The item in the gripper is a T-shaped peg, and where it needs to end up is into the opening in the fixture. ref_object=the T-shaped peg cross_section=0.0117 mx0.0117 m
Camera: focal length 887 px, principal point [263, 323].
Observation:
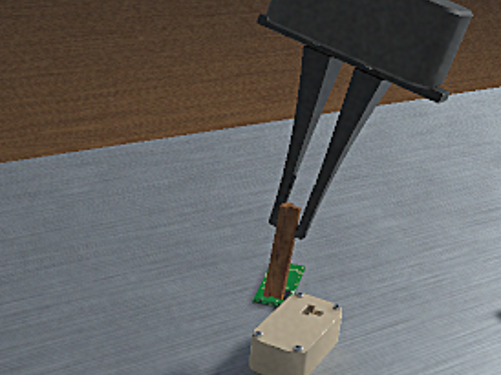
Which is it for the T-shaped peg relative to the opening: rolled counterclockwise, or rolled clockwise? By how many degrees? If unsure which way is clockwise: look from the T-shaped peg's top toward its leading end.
Can't tell exactly from this view: probably between 41° clockwise and 8° counterclockwise. A closer look or another angle would help.
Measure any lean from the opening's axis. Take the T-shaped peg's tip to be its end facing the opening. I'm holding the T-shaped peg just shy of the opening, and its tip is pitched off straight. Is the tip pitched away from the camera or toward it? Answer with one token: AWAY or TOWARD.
TOWARD
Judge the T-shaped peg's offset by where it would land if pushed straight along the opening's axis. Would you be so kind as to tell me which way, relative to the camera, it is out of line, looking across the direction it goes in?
Toward the camera
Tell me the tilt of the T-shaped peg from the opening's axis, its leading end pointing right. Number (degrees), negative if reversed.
-5
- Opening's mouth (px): [313, 311]
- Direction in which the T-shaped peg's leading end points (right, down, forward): [-0.17, 0.89, 0.43]
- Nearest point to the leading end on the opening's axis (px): [315, 293]
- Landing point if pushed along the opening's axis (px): [272, 314]
